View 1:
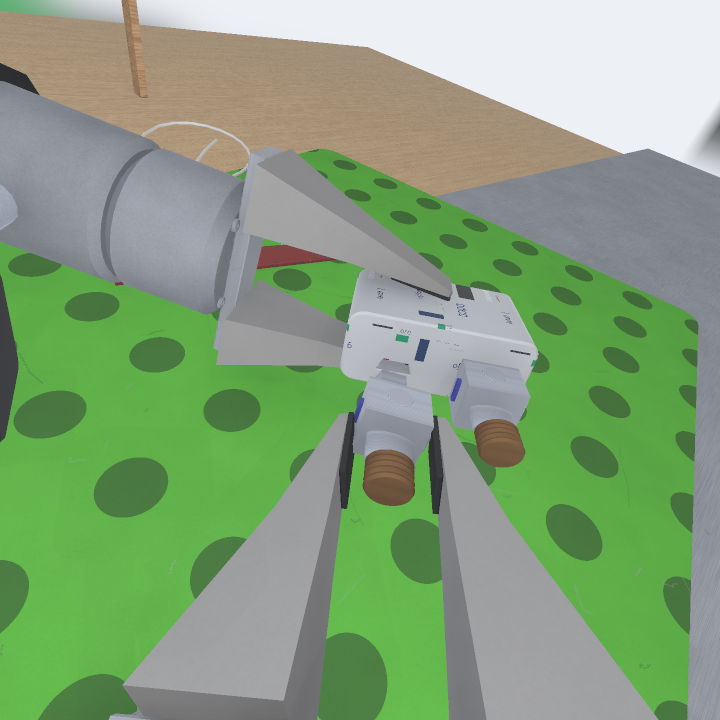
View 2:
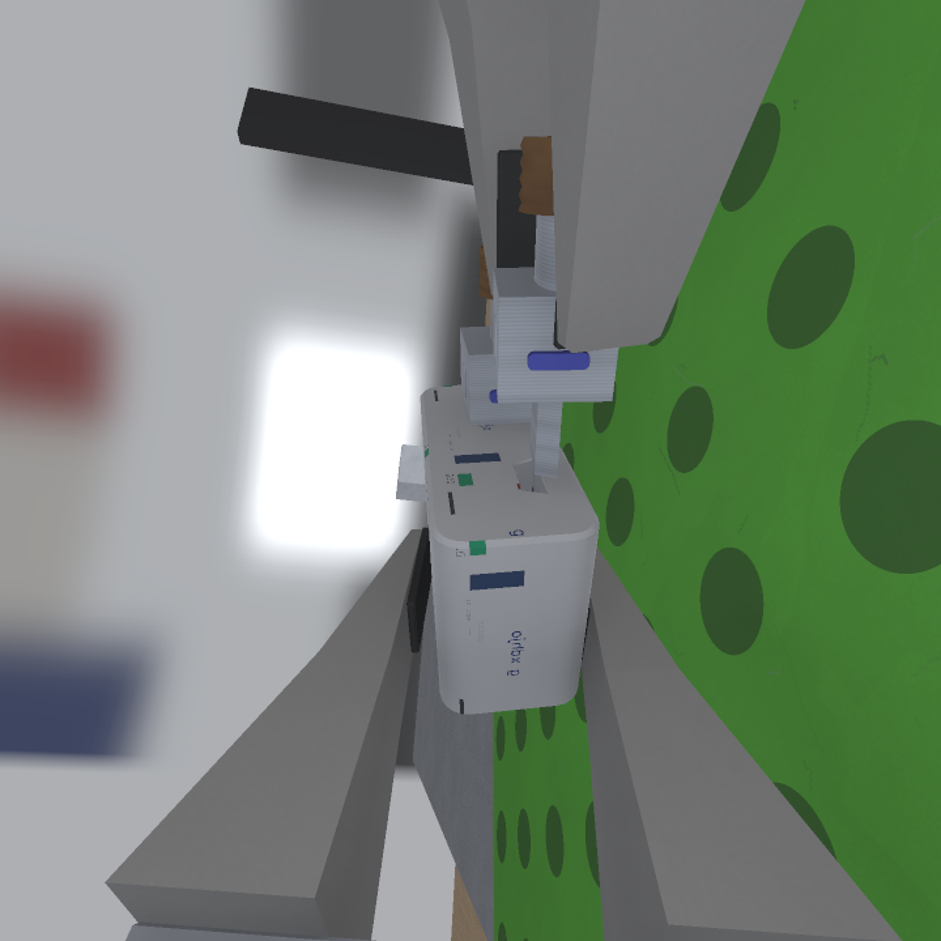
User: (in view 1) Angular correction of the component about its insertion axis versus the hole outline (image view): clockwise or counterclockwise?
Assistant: counterclockwise
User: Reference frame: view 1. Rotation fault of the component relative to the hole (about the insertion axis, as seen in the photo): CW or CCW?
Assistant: CW
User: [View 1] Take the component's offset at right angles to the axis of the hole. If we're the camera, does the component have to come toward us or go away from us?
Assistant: toward us
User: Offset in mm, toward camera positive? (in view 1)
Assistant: -2.3 mm
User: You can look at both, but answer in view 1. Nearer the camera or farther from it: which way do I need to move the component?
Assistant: Nearer the camera.
